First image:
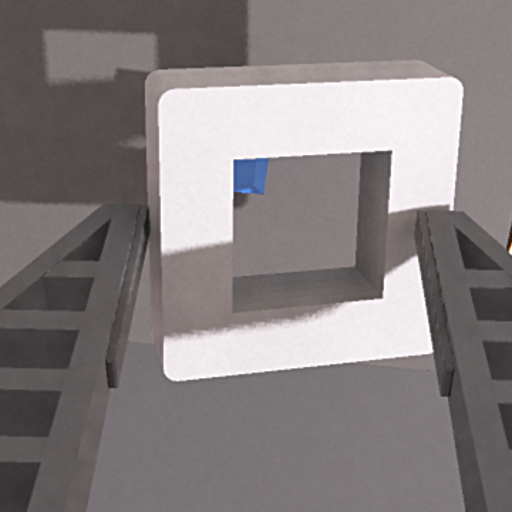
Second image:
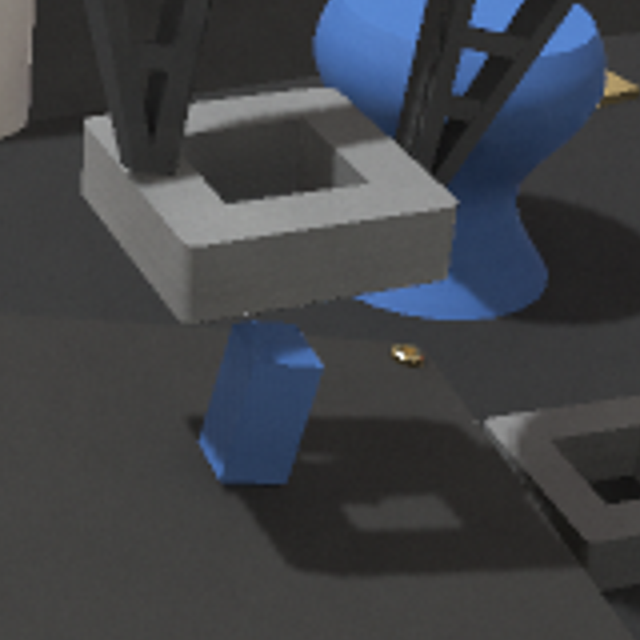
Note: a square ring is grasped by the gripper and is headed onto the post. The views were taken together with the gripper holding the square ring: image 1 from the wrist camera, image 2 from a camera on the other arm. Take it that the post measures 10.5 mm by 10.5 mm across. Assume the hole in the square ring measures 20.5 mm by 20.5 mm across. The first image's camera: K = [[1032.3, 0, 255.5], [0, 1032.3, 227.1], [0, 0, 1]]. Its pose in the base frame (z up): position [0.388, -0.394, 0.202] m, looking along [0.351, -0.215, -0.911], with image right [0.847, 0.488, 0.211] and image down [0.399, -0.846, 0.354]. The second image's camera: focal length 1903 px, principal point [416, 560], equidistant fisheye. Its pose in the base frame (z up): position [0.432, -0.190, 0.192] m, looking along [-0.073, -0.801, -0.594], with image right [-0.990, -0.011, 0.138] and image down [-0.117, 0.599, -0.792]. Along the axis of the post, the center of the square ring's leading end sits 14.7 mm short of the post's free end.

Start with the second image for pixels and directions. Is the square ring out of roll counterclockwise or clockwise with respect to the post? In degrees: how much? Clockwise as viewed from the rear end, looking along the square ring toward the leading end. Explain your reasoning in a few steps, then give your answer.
Across its leading end, its midline runs from [127, 255] to [385, 214]
Matched to the post, that would run from [122, 247] to [392, 221]
So it's rolled about 6° counterclockwise
Answer: Counterclockwise, 6°
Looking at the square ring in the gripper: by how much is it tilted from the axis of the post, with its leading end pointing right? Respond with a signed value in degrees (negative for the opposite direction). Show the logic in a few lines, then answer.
Leading end at [260, 234]
10 mm back along its center line: [265, 168]
If it were straight, that would be at [280, 168]
The difference has a component of 13.7 px left
At about 7.51 px/mm, that's 13.7 / 7.51 = 1.8 mm
Its rear end leans asin(1.8 / 10) = 10° that way, so its leading end points right
Answer: 10
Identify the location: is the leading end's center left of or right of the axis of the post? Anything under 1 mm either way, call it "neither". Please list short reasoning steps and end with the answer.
Leading end at [260, 234], post at [281, 334]
Gap along the axis ≈ 14.7 mm
Pushed straight on, it lands at [232, 327]
Its miss has a component of 48.9 px left
Scale that way ≈ 7.16 px/mm
Offset = 48.9 / 7.16 = 6.8 mm
Answer: Left
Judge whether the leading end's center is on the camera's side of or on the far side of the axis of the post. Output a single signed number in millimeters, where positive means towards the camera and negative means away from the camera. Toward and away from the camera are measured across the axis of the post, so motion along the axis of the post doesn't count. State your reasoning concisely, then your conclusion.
The second image: leading end at [260, 234], post at [281, 334]
The first image: leading end at [287, 203], post at [234, 161]
Let g be the gap along the axis, d the offset away from the second image's camera, and s the offset to the right in the second image
s ≈ -6.8 mm
In the second image it looks 12.1 mm out along the axis: 0.9 g + 0.44 d + 0.01 s = 12.1
In the first image it looks 6.1 mm out along the axis: 0.28 g + 0.78 d - 0.56 s = 6.1
Solving: g = 14.7 mm, d = -2.3 mm
Answer: 2.3
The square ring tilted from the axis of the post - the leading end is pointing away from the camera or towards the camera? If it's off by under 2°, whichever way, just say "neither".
Away
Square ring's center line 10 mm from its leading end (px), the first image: [308, 228]
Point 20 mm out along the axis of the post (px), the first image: [236, 204]
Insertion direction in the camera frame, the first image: [-0.04, -0.34, 0.94]
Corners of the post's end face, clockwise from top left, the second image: [252, 320], [295, 323], [310, 347], [267, 344]
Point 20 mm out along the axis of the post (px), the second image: [321, 207]
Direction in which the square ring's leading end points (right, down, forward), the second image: [-0.11, 0.78, 0.61]
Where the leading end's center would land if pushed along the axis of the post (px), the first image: [281, 172]
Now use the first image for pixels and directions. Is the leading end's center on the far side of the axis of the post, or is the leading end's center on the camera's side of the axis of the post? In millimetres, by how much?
Far side, 2.5 mm
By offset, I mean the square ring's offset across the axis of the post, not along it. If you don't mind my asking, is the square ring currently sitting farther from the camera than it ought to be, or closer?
farther
